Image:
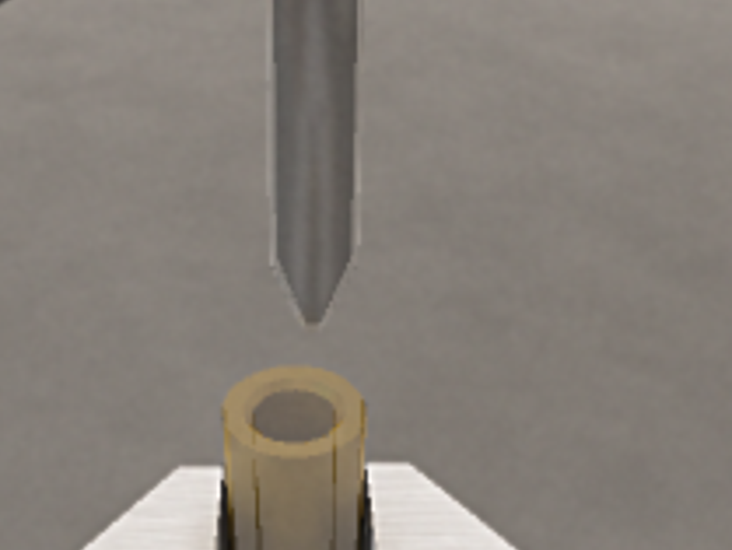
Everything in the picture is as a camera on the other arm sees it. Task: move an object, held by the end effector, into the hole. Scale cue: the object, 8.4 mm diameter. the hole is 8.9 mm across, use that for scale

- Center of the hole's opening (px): (294, 409)
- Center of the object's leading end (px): (312, 326)
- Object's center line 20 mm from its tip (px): (314, 144)
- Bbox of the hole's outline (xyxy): [251, 383, 336, 437]
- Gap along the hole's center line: 10.7 mm
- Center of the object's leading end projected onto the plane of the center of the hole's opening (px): (312, 409)
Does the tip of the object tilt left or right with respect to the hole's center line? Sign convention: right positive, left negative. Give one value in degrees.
-1
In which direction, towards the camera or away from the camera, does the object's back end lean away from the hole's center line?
Away
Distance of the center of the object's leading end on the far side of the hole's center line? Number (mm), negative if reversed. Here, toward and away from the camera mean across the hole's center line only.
0.0
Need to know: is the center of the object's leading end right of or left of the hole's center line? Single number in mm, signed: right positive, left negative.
2.0
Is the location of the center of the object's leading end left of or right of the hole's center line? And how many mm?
2.0 mm right
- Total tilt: 2°
